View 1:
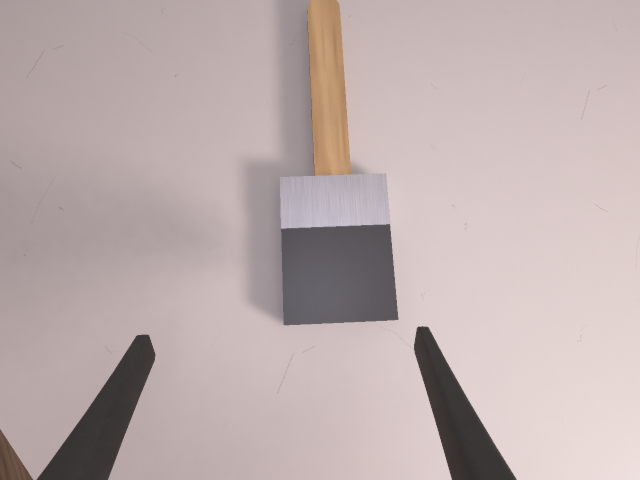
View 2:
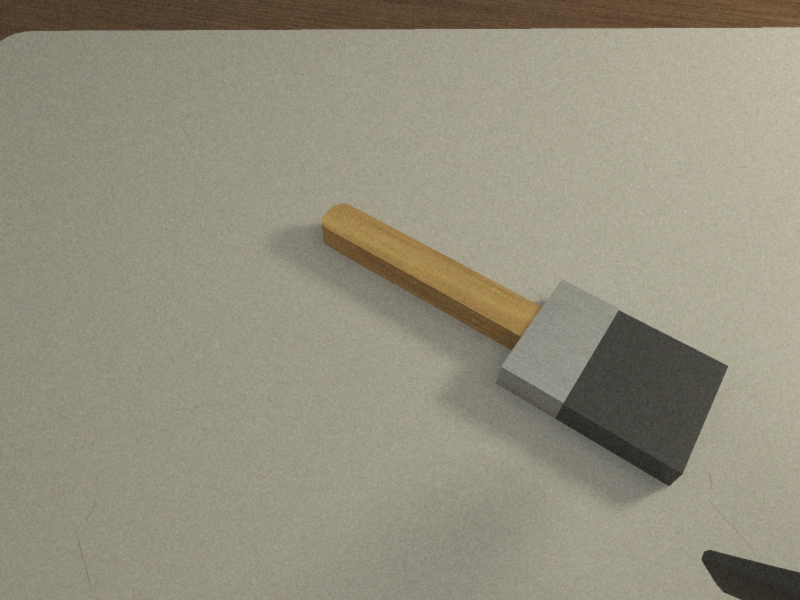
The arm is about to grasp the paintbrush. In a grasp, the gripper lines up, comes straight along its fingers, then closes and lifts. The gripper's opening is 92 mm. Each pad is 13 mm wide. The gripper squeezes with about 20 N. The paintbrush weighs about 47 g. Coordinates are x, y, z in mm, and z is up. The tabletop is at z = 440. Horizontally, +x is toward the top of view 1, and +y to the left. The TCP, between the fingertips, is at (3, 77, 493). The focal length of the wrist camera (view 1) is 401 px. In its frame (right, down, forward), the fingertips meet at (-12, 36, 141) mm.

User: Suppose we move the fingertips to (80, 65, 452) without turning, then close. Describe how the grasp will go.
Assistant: It's held firmly, and lifts cleanly.

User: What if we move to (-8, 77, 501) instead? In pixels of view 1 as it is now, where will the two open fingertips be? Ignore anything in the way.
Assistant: (139, 379) and (423, 370)
